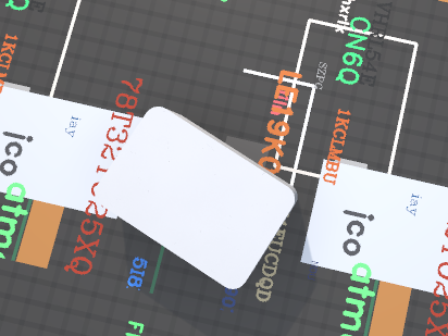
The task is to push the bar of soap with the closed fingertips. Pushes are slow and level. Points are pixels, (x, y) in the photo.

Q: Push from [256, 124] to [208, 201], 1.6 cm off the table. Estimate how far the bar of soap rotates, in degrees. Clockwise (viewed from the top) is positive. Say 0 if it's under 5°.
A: 21
